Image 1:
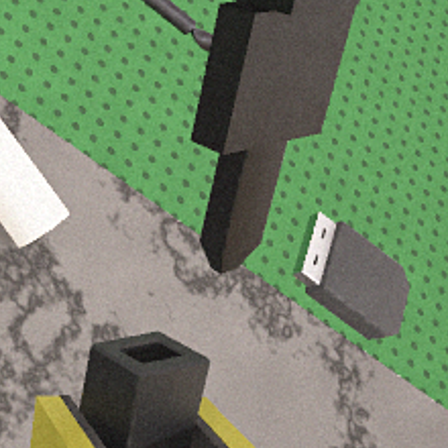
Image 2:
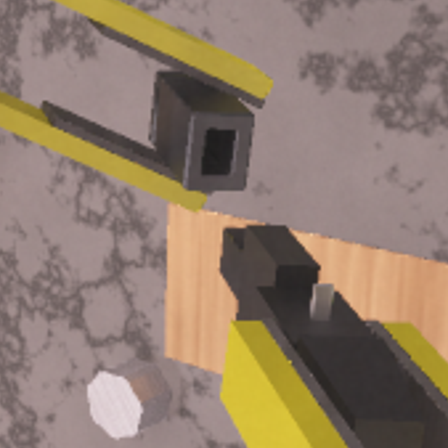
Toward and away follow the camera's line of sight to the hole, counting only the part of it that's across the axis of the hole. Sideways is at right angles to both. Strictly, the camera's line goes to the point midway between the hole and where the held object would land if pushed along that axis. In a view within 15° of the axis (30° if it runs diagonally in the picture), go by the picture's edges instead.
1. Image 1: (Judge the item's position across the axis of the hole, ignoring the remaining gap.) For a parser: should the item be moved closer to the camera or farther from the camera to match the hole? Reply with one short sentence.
It should be moved closer to the camera.
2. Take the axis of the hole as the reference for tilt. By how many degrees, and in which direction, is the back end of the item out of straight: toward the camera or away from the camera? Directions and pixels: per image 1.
7°, toward the camera
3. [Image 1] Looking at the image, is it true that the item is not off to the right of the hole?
No
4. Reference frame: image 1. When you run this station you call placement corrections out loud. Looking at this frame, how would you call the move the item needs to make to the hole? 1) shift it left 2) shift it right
1
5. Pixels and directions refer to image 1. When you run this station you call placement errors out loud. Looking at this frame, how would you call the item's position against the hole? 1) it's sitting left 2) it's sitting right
2
